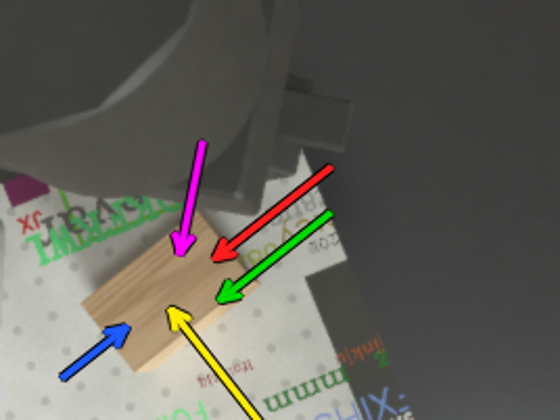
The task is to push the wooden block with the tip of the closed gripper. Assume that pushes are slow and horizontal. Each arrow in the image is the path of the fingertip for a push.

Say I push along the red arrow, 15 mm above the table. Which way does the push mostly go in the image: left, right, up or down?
left

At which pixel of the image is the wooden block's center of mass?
(174, 293)

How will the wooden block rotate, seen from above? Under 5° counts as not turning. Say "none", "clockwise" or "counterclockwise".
none
